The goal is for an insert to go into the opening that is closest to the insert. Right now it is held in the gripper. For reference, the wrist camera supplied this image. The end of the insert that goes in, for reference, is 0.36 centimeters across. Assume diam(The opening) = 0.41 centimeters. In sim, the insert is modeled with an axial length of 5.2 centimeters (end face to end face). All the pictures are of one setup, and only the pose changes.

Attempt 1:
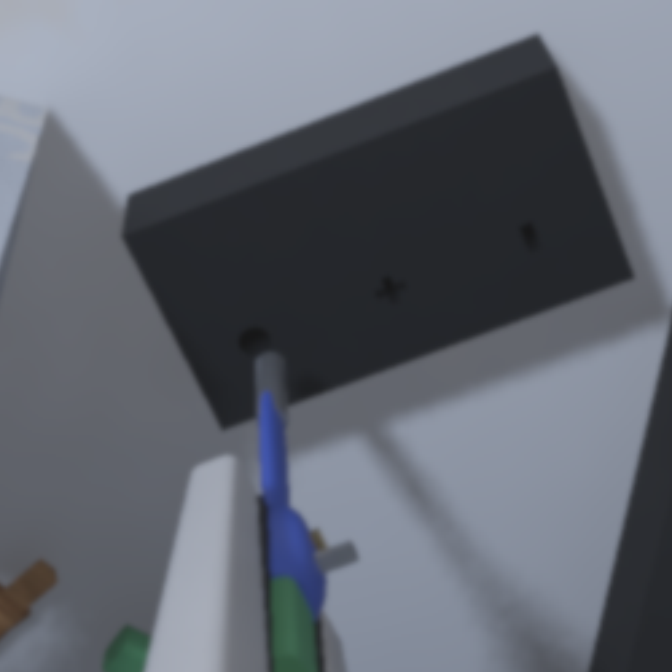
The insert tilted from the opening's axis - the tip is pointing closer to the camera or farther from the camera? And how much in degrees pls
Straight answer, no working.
0°

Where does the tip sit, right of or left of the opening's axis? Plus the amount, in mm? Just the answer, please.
right, 1.8 mm

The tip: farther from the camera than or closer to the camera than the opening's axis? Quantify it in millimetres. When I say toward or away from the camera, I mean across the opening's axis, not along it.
closer, 0.9 mm

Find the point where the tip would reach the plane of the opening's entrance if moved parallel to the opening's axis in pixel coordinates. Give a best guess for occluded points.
[269, 334]

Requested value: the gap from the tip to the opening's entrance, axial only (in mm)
6.8 mm

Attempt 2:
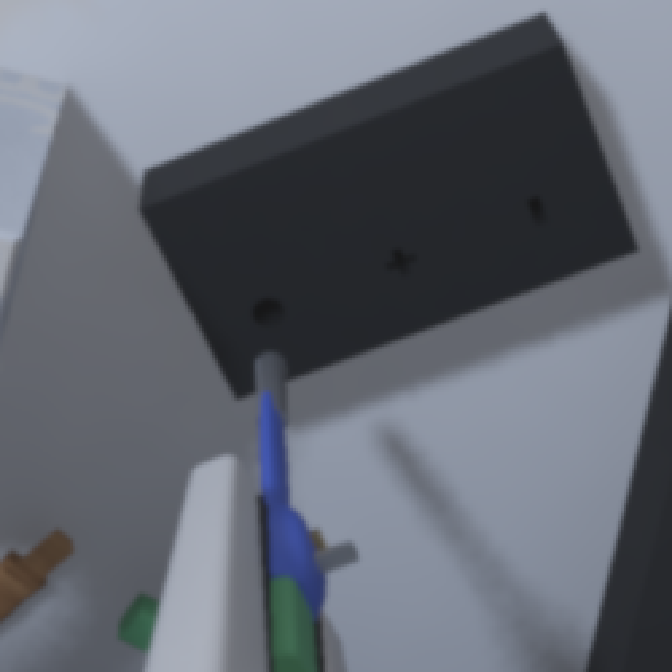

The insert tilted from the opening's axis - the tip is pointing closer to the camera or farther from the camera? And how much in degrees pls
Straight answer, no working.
0°

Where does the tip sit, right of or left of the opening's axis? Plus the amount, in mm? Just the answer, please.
0.0 mm

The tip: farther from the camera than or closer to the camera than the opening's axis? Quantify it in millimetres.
0.0 mm

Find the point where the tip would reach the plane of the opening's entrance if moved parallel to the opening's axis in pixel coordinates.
[268, 312]

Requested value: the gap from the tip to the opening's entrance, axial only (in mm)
12.1 mm

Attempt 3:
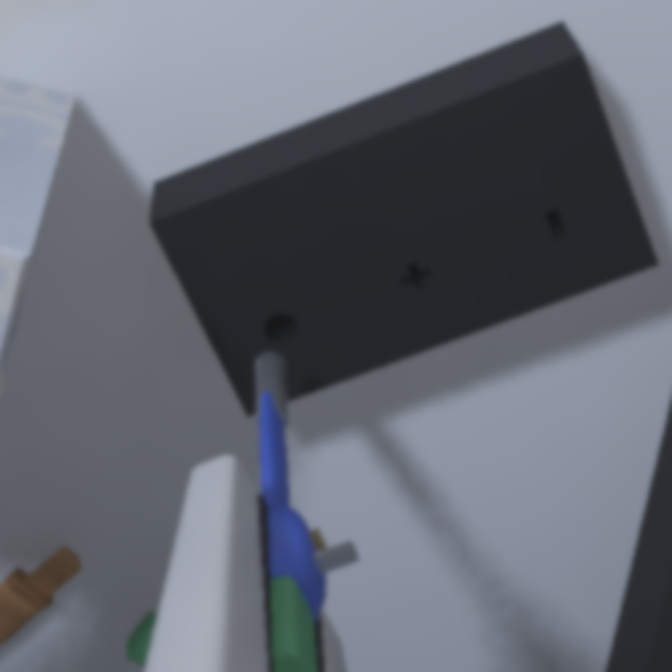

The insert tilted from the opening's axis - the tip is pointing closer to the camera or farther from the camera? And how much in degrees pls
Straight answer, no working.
0°

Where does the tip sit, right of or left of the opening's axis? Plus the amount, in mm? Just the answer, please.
left, 1.5 mm

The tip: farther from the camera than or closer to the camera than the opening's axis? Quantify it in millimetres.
farther, 0.1 mm

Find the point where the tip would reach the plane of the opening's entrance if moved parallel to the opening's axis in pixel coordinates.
[269, 329]

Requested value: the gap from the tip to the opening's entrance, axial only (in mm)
8.1 mm

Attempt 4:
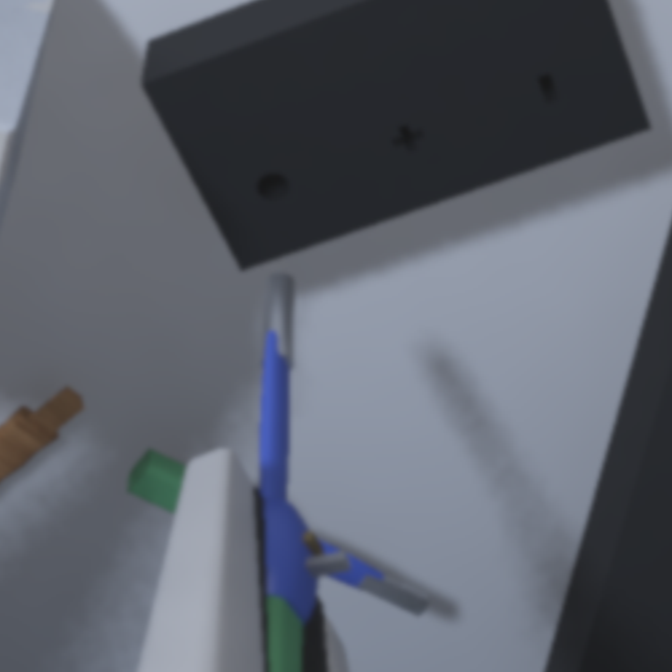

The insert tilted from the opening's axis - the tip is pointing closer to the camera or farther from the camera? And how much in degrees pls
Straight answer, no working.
closer, 11°

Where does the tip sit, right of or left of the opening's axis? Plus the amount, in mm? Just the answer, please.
right, 0.7 mm

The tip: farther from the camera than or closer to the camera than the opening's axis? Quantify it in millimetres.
farther, 0.9 mm

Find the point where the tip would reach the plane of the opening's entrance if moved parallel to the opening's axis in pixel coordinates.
[279, 192]

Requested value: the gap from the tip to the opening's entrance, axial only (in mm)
18.9 mm

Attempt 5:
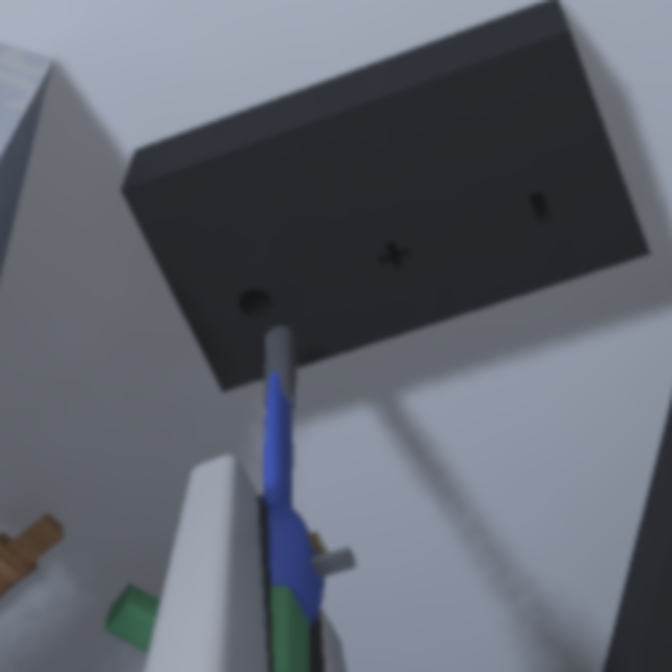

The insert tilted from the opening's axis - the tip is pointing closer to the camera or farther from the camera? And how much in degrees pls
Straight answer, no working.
closer, 5°

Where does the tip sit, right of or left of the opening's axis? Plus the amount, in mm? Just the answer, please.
right, 3.6 mm

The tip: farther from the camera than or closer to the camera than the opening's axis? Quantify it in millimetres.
farther, 1.0 mm

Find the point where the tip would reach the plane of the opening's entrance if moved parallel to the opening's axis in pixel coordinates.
[283, 313]

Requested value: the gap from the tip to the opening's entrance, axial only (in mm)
5.5 mm

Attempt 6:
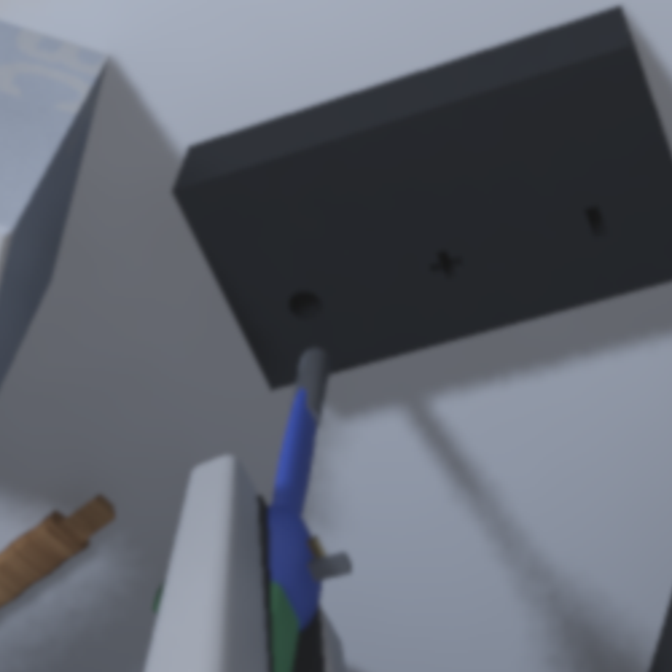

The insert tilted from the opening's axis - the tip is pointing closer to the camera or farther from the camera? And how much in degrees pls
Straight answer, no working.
farther, 2°

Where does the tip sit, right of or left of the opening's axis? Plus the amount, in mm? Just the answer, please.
right, 2.5 mm

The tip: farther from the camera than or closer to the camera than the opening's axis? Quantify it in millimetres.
farther, 3.8 mm

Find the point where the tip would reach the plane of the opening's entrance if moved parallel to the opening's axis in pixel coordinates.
[320, 334]

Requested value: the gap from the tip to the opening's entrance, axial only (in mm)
5.3 mm
